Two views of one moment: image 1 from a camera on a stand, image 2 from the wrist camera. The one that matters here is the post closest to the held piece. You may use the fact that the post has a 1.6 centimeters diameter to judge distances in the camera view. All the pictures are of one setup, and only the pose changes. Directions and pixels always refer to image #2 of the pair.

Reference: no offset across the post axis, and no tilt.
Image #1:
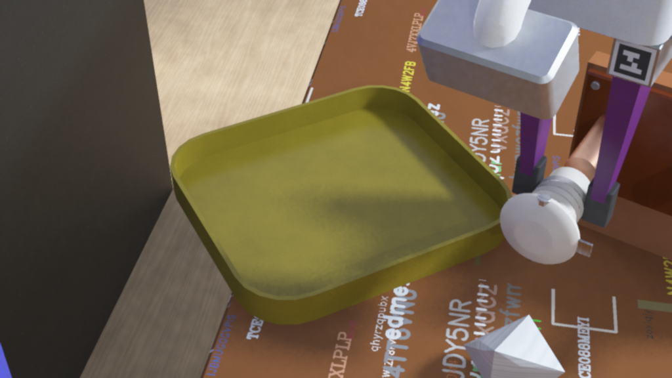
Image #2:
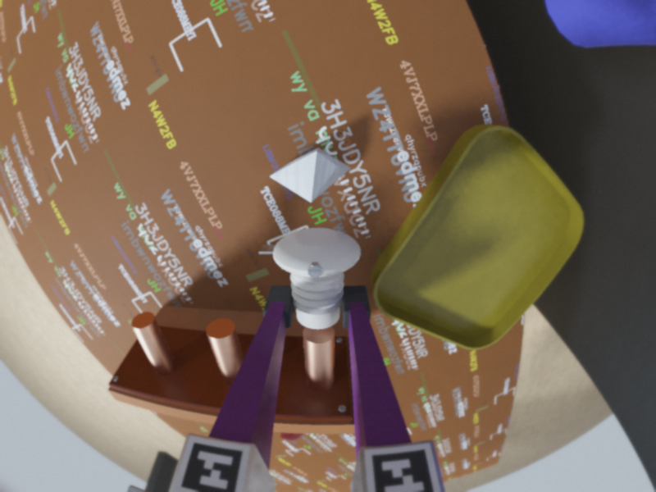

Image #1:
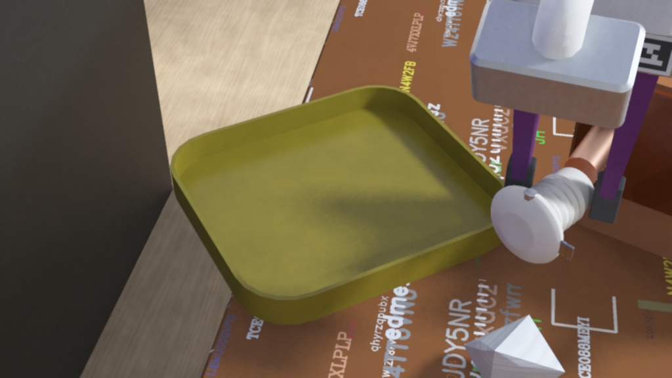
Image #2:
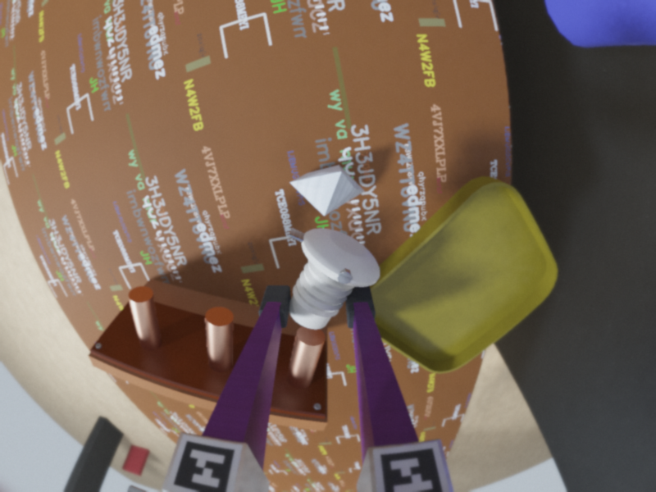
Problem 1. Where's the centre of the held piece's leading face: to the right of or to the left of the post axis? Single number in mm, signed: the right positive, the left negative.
-4.4

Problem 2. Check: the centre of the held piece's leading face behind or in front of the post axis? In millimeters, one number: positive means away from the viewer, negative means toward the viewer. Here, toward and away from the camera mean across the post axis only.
-9.6
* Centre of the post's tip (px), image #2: (310, 335)
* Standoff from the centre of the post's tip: 22.9 mm

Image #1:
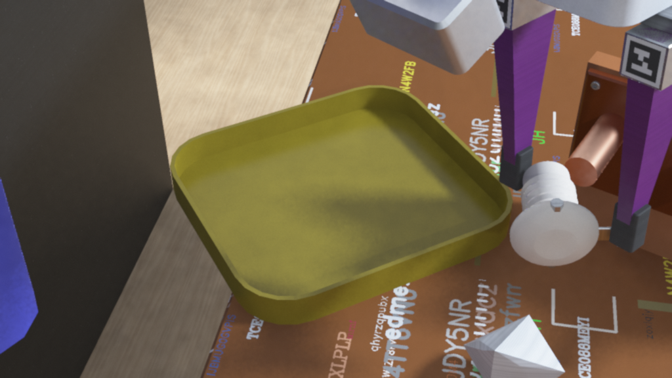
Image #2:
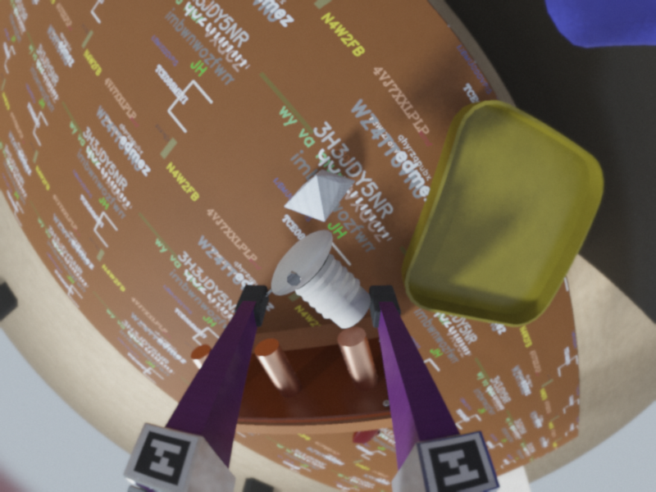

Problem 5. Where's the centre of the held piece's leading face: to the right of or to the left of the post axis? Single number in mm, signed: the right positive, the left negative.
5.6

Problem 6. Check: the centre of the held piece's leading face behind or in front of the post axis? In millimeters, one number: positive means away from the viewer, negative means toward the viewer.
-11.2
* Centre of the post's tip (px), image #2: (351, 336)
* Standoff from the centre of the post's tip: 24.8 mm

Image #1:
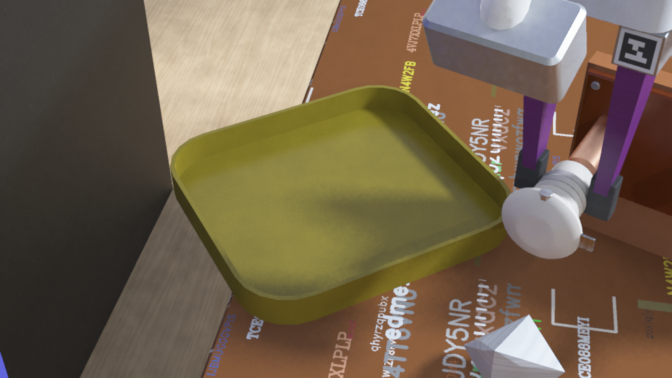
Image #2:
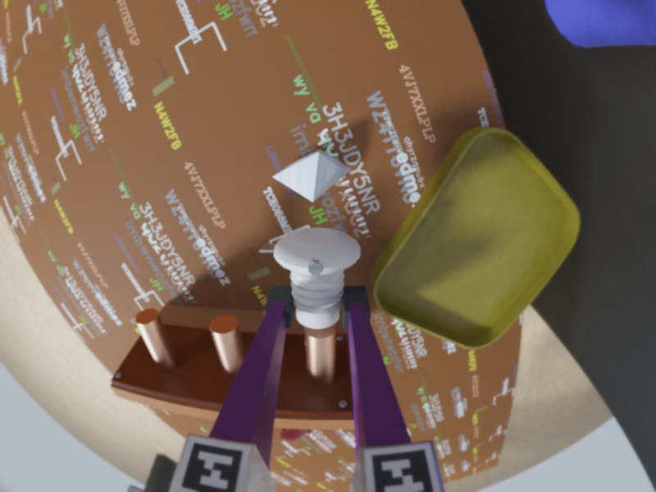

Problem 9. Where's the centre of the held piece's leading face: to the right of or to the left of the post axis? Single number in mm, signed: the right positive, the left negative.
-0.9

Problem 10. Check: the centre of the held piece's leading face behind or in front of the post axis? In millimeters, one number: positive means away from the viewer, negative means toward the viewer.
-4.4
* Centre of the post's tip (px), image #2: (320, 327)
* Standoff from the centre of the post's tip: 12.2 mm

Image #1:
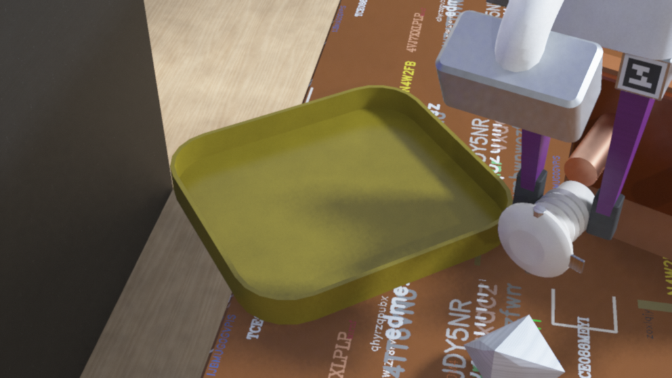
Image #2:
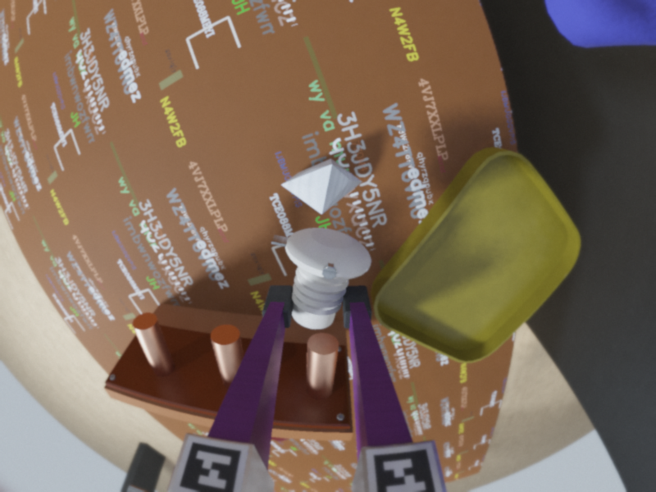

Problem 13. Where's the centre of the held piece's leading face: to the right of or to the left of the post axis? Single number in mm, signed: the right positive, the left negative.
-6.2

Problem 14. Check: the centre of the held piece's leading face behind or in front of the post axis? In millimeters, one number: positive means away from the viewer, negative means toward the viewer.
1.2
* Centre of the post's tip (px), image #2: (323, 343)
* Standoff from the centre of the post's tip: 18.1 mm
